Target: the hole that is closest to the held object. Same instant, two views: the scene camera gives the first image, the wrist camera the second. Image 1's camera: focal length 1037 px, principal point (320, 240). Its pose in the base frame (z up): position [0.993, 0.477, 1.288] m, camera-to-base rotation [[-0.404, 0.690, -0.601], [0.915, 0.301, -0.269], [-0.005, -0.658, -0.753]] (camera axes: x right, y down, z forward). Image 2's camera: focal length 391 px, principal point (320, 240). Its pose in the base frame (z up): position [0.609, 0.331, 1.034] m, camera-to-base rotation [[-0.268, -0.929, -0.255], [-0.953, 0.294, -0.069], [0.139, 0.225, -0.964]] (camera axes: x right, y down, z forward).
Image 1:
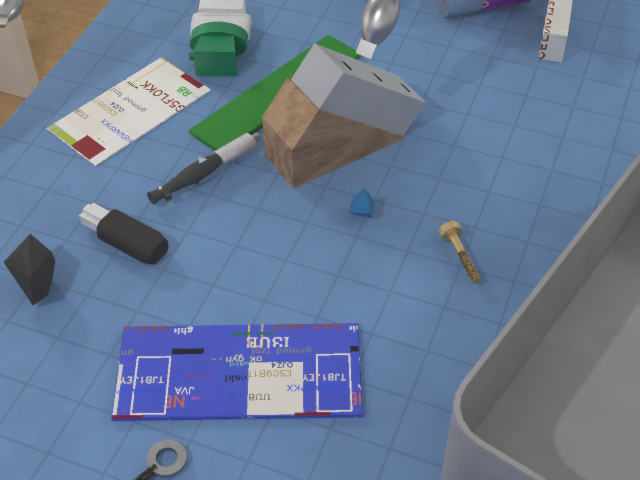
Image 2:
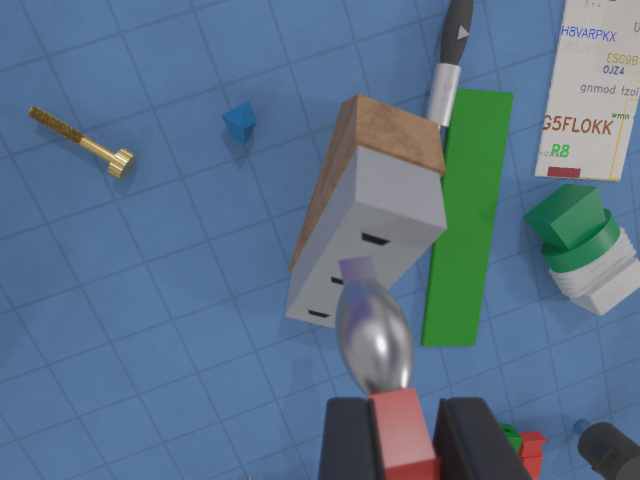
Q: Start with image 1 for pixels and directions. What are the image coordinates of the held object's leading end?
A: (364, 56)

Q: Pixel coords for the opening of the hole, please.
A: (347, 65)

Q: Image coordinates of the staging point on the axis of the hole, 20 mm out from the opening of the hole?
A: (367, 35)

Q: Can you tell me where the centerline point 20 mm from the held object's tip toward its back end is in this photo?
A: (378, 21)

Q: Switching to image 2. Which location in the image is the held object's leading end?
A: (354, 260)

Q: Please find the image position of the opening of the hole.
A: (374, 239)

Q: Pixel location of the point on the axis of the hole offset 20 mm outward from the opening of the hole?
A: (373, 294)

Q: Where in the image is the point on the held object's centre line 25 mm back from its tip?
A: (374, 341)

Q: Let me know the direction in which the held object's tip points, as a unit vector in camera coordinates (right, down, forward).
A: [-0.17, -0.82, 0.55]

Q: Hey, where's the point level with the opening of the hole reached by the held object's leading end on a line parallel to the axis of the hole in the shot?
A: (355, 233)

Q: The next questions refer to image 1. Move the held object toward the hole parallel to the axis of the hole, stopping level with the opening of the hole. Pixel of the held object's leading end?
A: (353, 72)

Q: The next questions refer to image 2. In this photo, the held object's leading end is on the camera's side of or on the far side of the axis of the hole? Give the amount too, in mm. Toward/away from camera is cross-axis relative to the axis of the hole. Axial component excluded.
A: 3 mm to the camera's side

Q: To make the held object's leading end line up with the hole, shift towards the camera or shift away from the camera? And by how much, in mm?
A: 3 mm away

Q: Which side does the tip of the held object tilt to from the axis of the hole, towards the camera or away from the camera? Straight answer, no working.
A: towards

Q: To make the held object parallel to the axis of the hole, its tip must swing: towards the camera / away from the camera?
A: away

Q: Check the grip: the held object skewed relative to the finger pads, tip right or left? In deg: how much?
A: 10° left

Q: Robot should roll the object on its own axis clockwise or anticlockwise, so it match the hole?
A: clockwise
